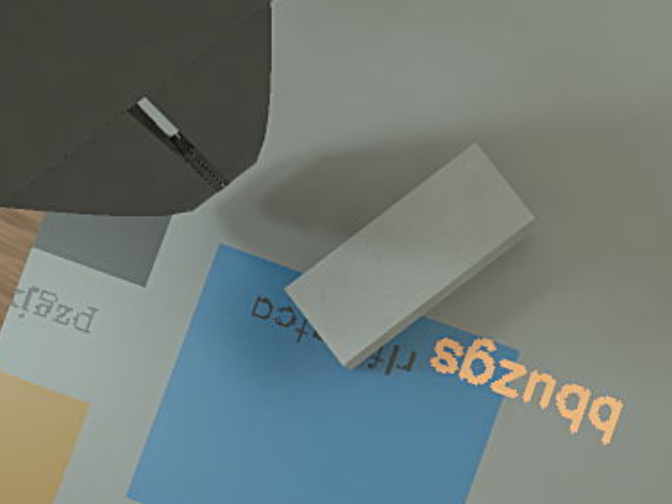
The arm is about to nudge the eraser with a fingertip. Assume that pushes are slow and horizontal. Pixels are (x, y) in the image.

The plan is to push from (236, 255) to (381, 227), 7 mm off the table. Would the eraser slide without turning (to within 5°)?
Yes.
